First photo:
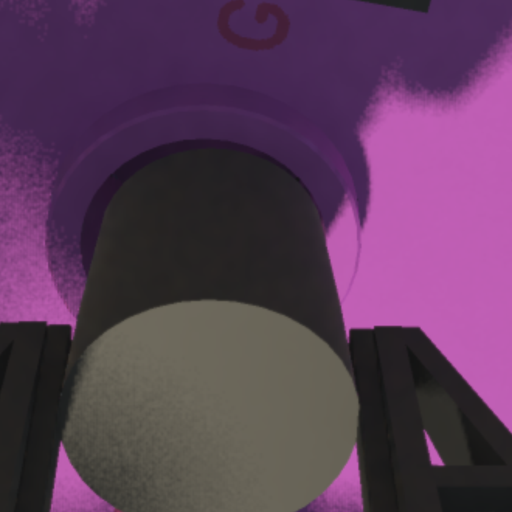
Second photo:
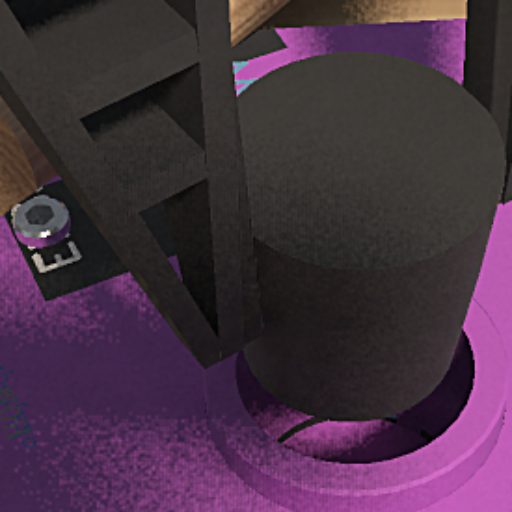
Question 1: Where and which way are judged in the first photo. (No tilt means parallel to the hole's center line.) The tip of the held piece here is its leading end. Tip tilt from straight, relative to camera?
4° toward the camera.
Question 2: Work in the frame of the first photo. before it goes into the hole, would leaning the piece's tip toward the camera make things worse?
yes
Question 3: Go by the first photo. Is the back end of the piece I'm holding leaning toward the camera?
No.
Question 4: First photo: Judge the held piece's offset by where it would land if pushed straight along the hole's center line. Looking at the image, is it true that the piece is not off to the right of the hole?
No
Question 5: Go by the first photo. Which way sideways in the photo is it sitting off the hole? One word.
right
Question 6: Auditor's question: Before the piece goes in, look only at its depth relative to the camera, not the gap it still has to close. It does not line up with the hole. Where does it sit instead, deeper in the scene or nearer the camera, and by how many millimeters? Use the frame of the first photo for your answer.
Nearer the camera, 2.2 mm
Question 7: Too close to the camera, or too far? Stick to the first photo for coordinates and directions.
Too close.
